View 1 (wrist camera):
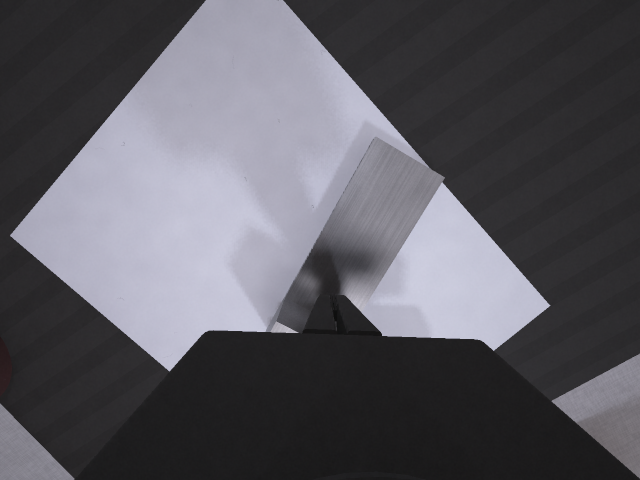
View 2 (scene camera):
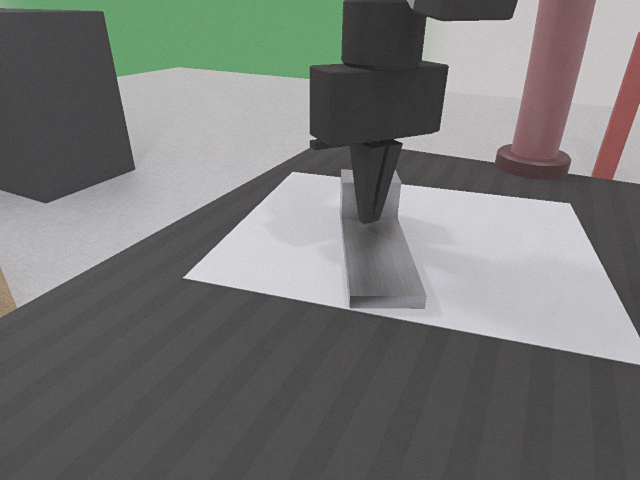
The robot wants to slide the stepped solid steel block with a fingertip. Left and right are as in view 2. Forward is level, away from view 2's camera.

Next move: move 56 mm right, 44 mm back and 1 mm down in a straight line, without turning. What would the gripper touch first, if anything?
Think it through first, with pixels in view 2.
Path of the gripper's tip: (369, 221) to (442, 246)
Height above the table: 15 mm to 14 mm
Nothing is in the way.
Answer: Nothing
